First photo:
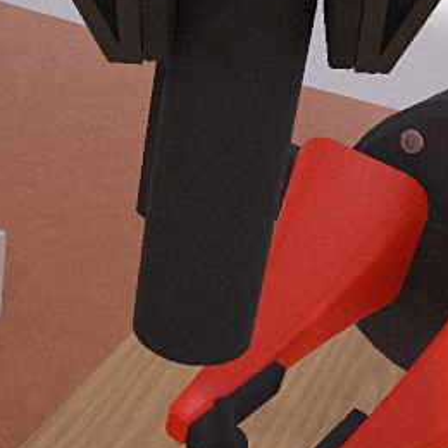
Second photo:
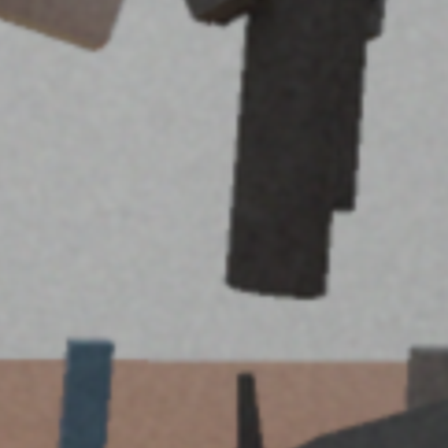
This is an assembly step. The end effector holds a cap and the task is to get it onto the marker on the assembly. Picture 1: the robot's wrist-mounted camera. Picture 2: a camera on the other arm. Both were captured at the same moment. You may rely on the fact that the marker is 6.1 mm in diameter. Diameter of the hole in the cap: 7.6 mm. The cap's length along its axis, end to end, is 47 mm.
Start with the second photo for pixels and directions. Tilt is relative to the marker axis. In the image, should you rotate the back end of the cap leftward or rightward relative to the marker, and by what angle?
Leftward, 8°

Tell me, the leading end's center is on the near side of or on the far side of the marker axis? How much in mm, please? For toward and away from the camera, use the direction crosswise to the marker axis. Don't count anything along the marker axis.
Far side, 0.5 mm

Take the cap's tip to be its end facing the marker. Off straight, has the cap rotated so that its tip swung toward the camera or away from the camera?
Away from the camera
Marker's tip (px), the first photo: (222, 403)
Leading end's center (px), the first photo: (191, 332)
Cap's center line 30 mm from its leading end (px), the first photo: (242, 28)
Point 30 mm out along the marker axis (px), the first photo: (223, 190)
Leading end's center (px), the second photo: (275, 290)
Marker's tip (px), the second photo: (245, 373)
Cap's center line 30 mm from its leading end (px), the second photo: (295, 25)
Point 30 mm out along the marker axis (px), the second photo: (230, 113)
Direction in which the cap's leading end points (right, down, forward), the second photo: [-0.09, 0.99, -0.08]
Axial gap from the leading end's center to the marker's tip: 9.0 mm
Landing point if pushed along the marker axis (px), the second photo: (280, 373)
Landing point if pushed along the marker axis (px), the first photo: (194, 383)
